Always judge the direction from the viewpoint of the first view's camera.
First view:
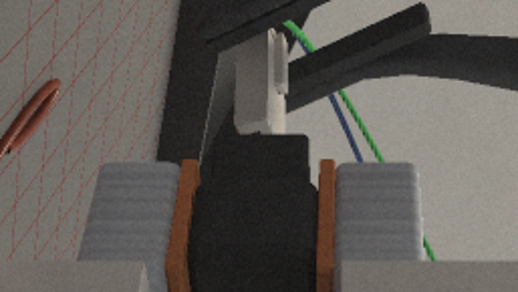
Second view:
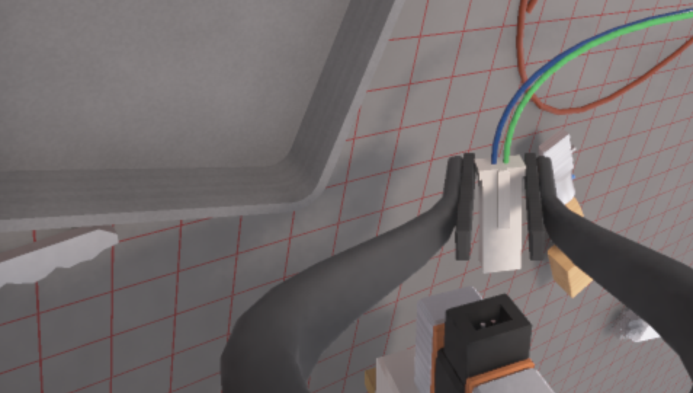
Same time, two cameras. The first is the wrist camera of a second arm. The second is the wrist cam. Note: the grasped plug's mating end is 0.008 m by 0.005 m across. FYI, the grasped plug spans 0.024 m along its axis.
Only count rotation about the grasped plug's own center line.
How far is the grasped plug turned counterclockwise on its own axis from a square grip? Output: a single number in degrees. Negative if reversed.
-12
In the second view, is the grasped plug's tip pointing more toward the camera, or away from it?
away
